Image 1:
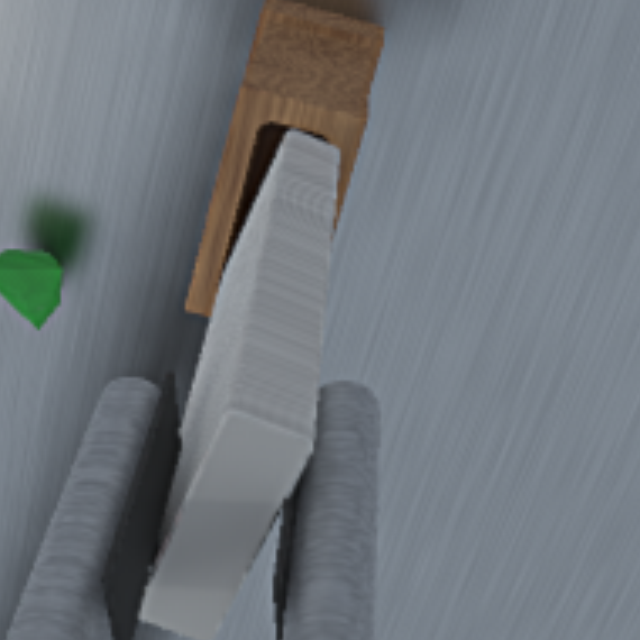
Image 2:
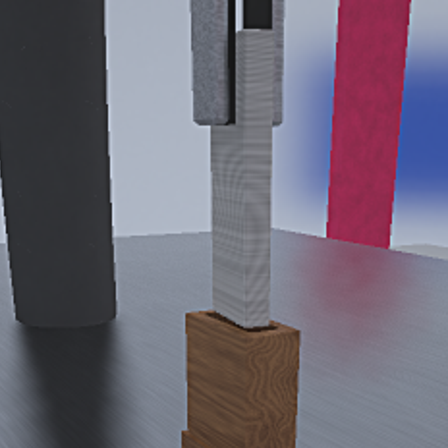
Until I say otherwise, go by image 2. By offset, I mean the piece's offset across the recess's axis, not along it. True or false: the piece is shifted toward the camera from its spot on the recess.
True
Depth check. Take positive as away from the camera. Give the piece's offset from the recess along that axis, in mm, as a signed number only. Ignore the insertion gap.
-1.8
